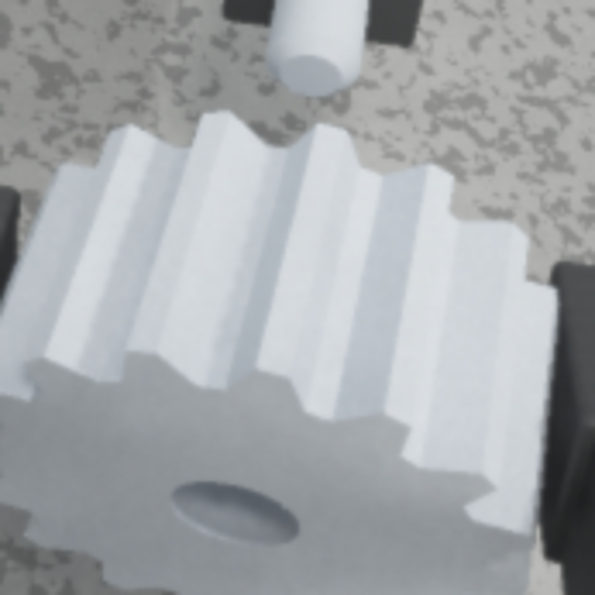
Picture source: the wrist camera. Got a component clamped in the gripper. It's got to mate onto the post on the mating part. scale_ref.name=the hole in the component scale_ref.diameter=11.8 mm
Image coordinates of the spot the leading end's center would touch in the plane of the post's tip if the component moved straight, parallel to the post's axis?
[319, 87]
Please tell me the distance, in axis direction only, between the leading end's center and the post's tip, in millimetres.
26 mm
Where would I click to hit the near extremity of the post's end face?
[313, 55]
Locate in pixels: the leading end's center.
[290, 287]
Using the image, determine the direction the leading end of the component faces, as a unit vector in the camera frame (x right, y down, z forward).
[0.22, -0.72, 0.66]
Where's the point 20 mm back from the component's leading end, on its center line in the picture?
[244, 473]
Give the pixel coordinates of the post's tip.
[310, 76]
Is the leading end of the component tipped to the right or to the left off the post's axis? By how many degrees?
right, 4.8°
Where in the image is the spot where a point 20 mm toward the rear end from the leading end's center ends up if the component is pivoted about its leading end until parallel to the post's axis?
[263, 477]
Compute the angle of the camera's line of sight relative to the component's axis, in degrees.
57.6°
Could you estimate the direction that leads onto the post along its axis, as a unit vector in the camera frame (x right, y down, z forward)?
[0.14, -0.74, 0.66]
